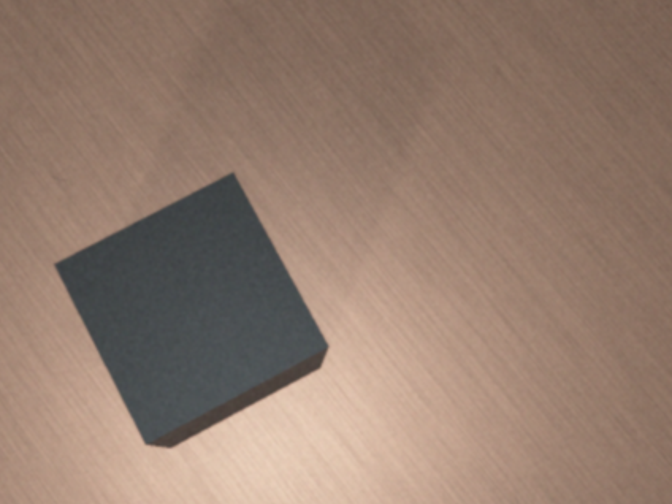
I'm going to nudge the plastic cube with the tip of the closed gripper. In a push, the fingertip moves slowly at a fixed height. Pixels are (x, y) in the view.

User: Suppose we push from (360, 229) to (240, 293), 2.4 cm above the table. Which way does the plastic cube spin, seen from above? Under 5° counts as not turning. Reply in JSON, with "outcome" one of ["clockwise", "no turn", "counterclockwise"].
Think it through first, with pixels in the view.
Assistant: In the view, it goes mostly left.
The center of mass is at (199, 321). Projected to the push's height, it's at (197, 316).
The push's line passes through the center of mass.
Pushing left, through the center of mass, slides it with almost no turn.
Answer: {"outcome": "no turn"}
